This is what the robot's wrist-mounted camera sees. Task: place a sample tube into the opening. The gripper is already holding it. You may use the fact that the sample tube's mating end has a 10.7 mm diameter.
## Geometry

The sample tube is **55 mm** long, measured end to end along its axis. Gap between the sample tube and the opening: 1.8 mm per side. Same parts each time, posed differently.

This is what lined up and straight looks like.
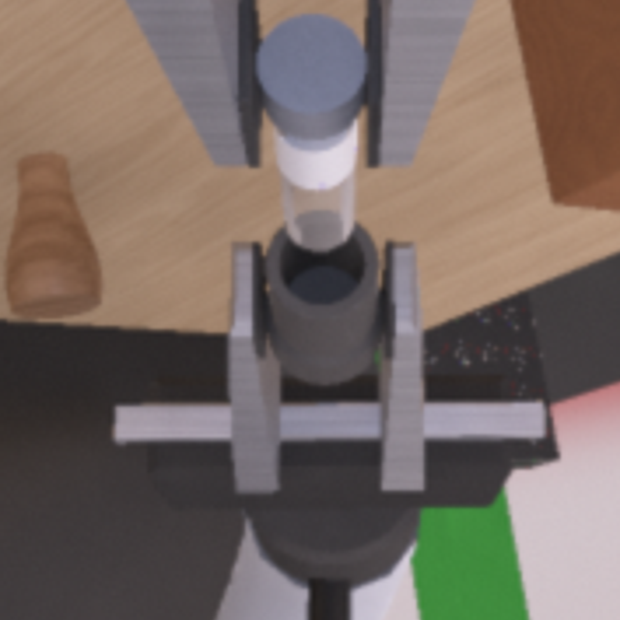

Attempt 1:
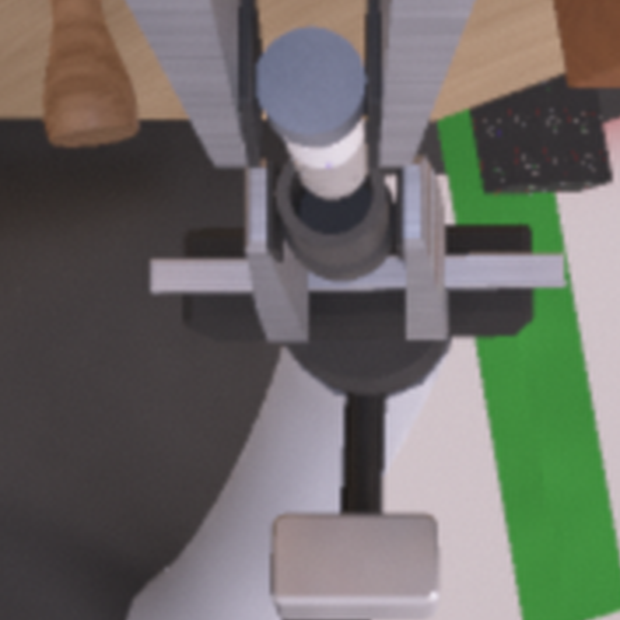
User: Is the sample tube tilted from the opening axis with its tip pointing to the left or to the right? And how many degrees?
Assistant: 0°

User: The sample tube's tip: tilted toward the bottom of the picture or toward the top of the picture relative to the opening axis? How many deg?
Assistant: 0°

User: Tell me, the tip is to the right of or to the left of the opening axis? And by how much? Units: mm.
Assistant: 1.6 mm right

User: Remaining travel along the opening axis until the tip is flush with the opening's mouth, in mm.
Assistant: Can't tell exactly from nearly end-on: about 5 to 32 mm. A side view would help.
